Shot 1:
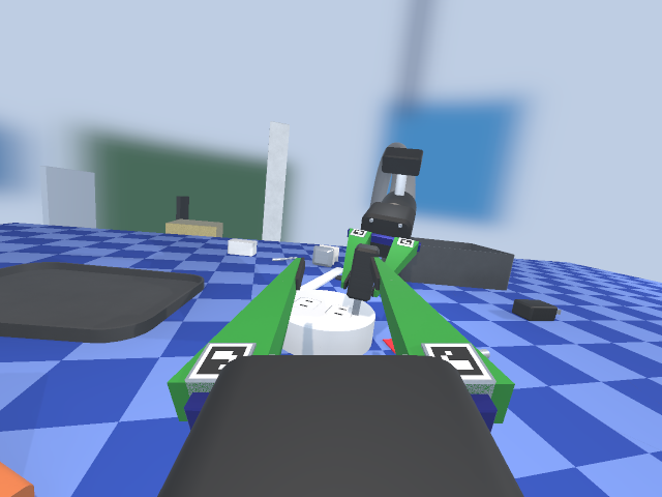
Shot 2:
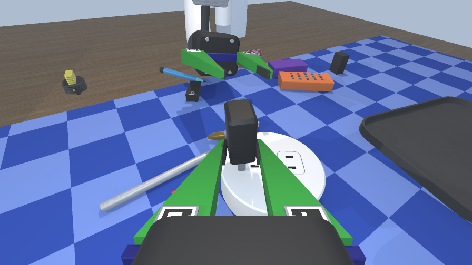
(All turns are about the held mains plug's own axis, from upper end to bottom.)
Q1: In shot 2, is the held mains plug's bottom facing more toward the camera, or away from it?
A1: away
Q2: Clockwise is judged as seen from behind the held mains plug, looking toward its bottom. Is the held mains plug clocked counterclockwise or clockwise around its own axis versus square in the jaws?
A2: counterclockwise
